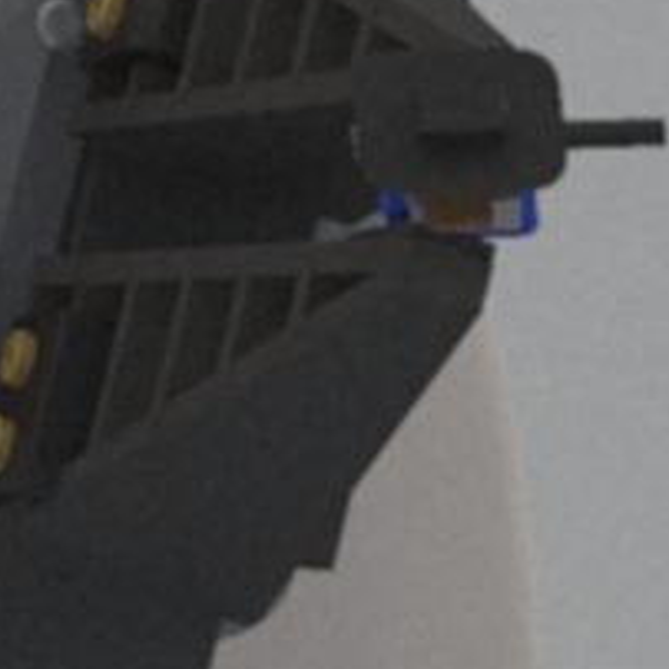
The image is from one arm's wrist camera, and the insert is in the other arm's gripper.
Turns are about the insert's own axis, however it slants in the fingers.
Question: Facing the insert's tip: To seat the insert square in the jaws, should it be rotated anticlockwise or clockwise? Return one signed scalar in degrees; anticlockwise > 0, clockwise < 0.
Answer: -18.3
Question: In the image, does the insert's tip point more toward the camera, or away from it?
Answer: Toward
